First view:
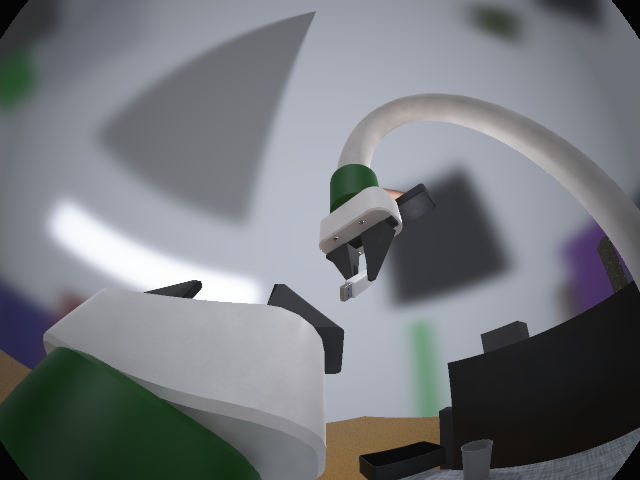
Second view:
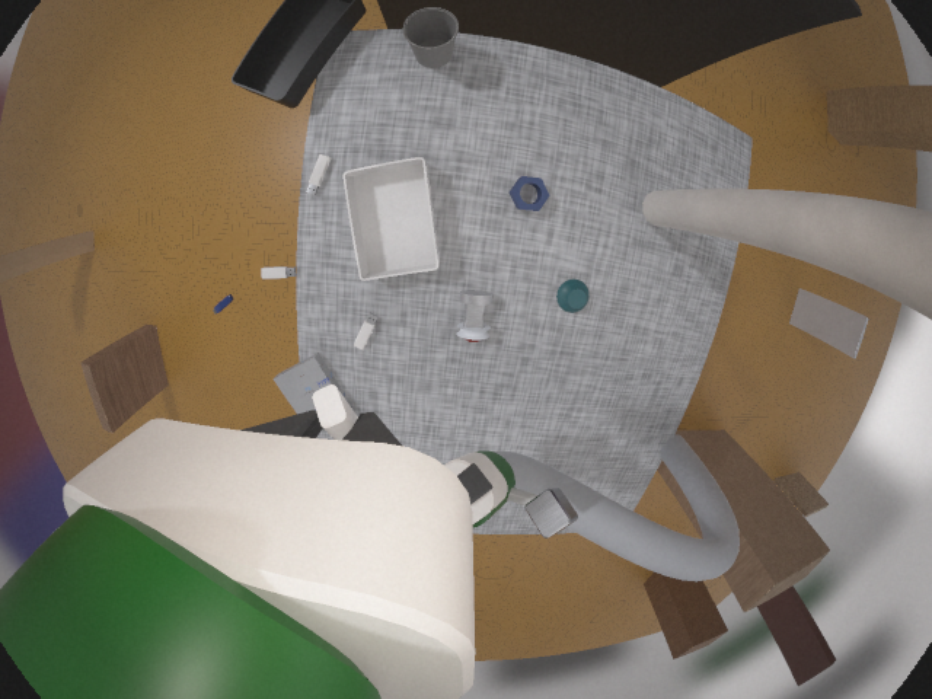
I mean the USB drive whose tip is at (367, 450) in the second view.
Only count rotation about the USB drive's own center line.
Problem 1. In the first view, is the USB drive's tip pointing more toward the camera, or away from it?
Toward

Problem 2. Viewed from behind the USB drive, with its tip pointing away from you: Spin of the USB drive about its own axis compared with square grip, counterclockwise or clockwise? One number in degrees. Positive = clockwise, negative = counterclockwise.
-28

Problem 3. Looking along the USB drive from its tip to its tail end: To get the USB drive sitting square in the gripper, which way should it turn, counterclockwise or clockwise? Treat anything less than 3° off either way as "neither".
Counterclockwise
